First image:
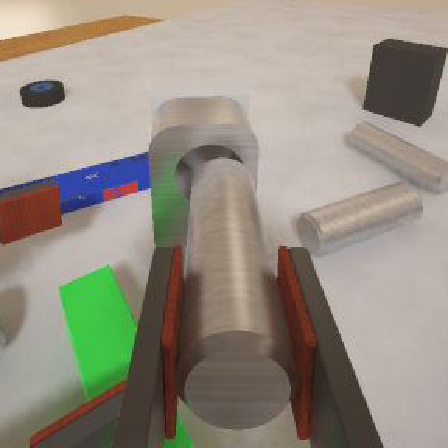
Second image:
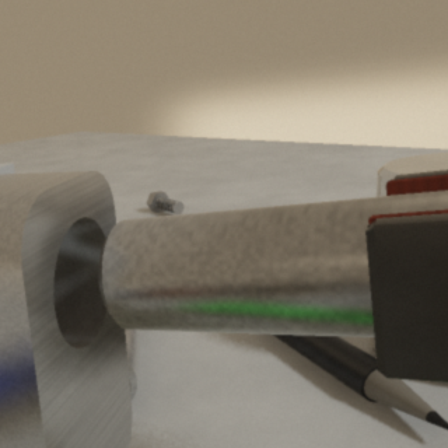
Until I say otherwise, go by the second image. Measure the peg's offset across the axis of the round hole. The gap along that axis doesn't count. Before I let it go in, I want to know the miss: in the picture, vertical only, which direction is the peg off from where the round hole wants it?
Up
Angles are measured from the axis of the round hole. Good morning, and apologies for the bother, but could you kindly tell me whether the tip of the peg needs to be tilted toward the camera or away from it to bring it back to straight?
Toward
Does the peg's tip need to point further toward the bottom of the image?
No
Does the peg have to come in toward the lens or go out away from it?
in
